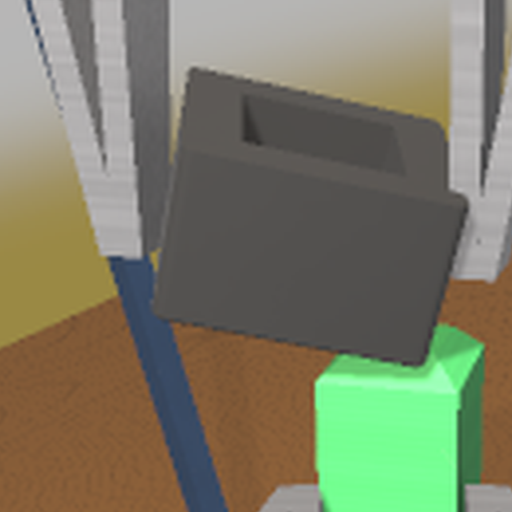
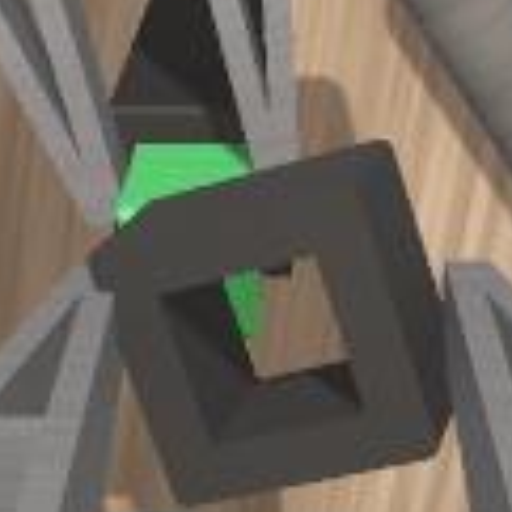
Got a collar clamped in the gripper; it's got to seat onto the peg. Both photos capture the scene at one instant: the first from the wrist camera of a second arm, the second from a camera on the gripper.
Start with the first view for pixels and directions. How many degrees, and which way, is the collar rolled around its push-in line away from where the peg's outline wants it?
18° counterclockwise.

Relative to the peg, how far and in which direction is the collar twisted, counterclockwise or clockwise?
It's twisted 18° counterclockwise.

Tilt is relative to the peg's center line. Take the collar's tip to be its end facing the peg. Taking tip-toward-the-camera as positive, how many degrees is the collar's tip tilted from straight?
-4 degrees

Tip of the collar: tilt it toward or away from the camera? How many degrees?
Toward, 4°

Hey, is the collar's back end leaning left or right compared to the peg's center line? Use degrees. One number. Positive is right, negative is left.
+14

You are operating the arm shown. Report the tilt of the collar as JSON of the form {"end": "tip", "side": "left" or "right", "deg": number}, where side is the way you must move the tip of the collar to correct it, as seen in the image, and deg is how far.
{"end": "tip", "side": "right", "deg": 14}

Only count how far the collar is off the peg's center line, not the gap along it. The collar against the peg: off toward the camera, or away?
away

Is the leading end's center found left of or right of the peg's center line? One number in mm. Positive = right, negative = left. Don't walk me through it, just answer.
-8

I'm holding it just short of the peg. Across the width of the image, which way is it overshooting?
To the left.

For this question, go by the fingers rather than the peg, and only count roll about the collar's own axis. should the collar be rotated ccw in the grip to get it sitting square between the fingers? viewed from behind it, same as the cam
no

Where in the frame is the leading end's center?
[287, 290]

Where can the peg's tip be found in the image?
[402, 337]

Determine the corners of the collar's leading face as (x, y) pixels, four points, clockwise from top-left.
[162, 218], [402, 266], [426, 371], [149, 319]

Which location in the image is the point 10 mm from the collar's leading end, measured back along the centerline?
[316, 158]

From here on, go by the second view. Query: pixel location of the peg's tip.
[188, 285]

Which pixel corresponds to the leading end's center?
[304, 293]

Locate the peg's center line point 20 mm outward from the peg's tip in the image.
[172, 397]

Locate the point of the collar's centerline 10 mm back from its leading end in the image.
[268, 344]

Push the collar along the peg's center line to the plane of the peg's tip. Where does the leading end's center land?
[303, 279]

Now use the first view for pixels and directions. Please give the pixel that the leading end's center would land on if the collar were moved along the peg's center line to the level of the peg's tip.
[288, 331]

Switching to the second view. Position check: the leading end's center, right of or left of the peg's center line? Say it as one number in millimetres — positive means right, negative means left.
+8
